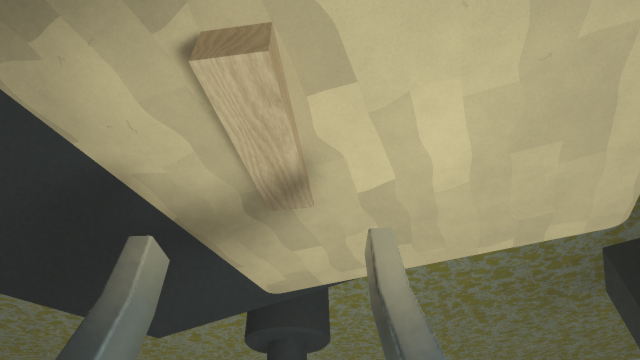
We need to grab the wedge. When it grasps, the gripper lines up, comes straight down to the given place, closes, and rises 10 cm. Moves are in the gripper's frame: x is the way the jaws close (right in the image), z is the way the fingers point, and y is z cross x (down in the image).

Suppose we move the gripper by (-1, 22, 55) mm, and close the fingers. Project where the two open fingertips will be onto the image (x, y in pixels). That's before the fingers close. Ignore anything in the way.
(204, 177) and (349, 172)

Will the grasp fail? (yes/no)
no
